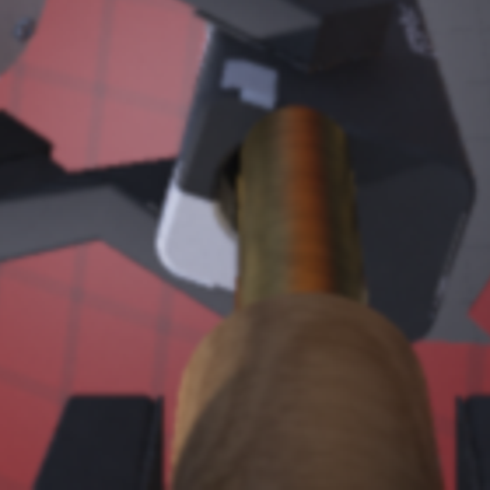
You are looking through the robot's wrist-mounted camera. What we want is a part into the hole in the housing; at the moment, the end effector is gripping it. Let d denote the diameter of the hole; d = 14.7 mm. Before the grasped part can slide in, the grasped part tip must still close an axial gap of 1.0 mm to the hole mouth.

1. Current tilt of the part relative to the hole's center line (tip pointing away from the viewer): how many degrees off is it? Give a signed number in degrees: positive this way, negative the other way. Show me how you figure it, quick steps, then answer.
If it were straight, the part would be seen about 27° from end-on
It's seen about 34° from end-on
Its back end leans 34 - 27 = 7° away from the viewer, so its tip points toward the viewer
=> -7
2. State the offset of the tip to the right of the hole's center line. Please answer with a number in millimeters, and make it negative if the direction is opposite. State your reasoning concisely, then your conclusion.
Tip at [296, 157], hole at [272, 194]
Gap along the axis ≈ 1.0 mm
Pushed straight in, it lands at [296, 153]
Its miss has a component of 22.4 px to the right
Scale that way ≈ 7.65 px/mm
Offset = 22.4 / 7.65 = 2.9 mm
=> +2.9
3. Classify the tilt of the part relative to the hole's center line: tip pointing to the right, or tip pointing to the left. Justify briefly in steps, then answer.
Tip at [296, 157]
30 mm back along its center line: [302, 341]
If it were straight, that would be at [294, 307]
The difference has a component of 9.3 px to the right
At about 9.92 px/mm, that's 9.3 / 9.92 = 0.9 mm
Its back end leans asin(0.9 / 30) = 2° that way, so its tip points to the left
=> Left
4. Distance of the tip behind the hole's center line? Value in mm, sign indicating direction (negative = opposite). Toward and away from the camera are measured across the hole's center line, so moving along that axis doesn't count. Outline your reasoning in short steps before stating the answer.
Tip at [296, 157], hole at [272, 194]
Gap along the axis ≈ 1.0 mm
Pushed straight in, it lands at [296, 153]
Its miss has a component of 42.0 px toward the viewer
Scale that way ≈ 7.6 px/mm
Offset = 42.0 / 7.6 = 5.5 mm
=> -5.5
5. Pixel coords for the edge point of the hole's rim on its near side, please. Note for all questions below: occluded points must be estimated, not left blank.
[274, 138]
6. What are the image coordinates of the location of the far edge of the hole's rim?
[270, 250]
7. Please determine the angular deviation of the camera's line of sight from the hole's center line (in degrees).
29
